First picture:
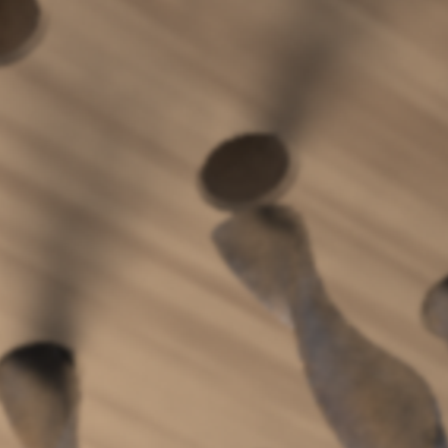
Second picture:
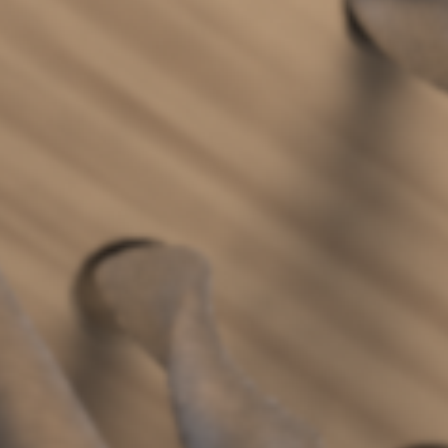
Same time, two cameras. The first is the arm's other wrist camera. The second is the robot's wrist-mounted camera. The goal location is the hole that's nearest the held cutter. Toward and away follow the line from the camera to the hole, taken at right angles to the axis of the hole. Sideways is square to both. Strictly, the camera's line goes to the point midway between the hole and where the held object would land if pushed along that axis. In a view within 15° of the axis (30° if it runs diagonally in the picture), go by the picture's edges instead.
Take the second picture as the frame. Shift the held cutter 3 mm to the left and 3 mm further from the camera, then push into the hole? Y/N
No. Tilt the held cutter's tail end 5° to the right, pivoting on its leading end. Then make that move, and slide it straight in.
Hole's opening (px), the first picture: [248, 172]
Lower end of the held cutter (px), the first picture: [252, 223]
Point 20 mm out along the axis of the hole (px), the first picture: [328, 317]
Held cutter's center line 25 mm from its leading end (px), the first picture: [378, 406]
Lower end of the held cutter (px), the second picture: [149, 266]
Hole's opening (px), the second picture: [131, 292]
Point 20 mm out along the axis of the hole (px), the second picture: [229, 427]
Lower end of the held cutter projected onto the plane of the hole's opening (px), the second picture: [136, 249]
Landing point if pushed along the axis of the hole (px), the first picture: [242, 204]
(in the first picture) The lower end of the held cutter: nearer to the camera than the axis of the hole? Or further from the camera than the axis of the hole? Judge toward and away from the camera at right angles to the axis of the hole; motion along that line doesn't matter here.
Further
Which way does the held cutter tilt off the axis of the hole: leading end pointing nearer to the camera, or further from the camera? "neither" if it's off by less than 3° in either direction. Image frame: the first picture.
neither
